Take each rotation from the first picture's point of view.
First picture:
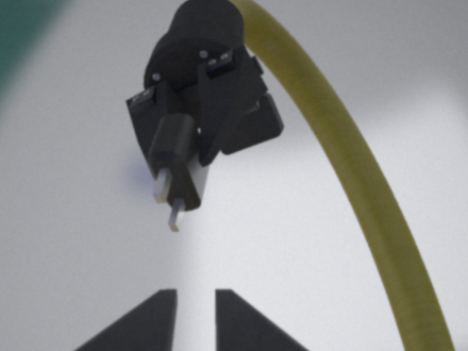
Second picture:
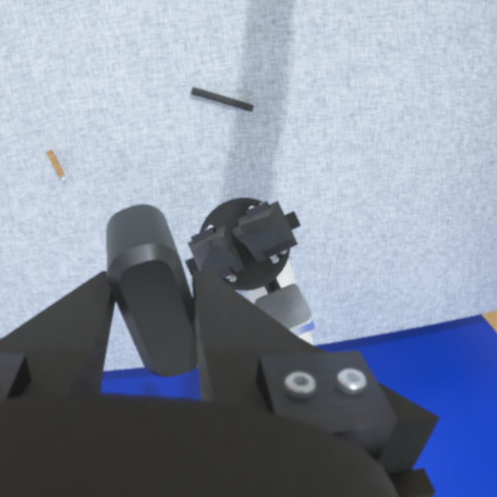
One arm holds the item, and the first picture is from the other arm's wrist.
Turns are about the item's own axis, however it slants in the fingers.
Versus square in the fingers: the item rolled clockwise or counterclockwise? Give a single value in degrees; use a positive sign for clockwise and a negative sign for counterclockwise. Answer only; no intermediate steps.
15

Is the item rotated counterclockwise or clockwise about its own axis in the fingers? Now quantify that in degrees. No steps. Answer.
15° clockwise
